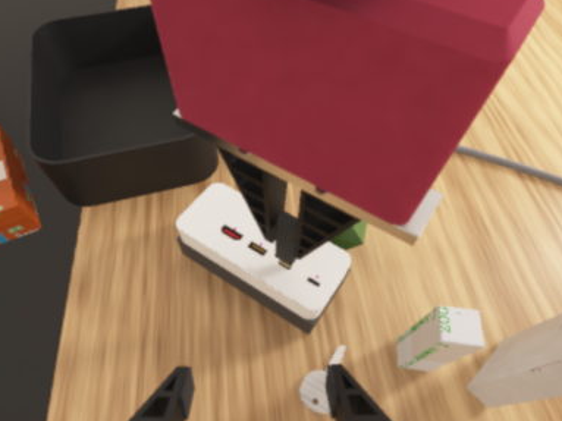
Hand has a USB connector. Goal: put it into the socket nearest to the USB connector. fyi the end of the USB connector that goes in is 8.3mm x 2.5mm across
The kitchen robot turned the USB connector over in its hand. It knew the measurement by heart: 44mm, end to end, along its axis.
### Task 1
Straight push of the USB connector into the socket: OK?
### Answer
Yes. It's lined up and straight, so push it straight in.

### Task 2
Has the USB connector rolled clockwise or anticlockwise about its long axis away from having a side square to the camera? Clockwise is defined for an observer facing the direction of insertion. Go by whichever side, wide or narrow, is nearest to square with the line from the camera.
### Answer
clockwise
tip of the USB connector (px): (285, 263)
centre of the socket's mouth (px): (284, 265)
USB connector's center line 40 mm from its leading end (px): (289, 225)
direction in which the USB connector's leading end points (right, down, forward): [0.00, 0.43, 0.90]
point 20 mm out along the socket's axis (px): (286, 247)
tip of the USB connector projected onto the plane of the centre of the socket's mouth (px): (284, 265)
